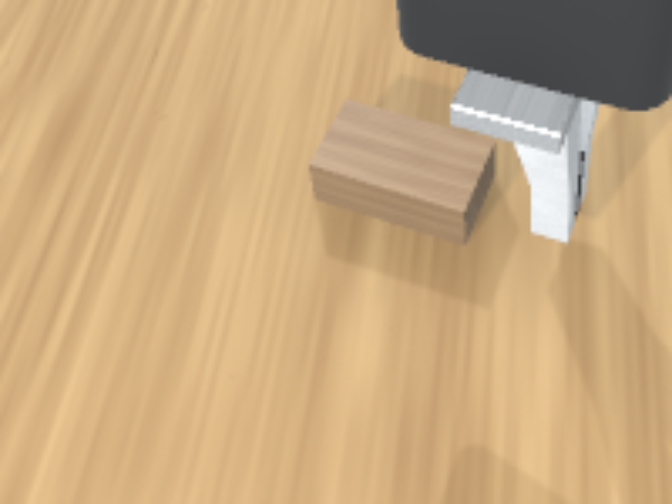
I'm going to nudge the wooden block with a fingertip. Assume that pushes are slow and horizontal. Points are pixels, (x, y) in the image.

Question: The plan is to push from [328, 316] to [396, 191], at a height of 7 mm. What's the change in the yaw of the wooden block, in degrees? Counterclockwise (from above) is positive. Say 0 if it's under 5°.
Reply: 0
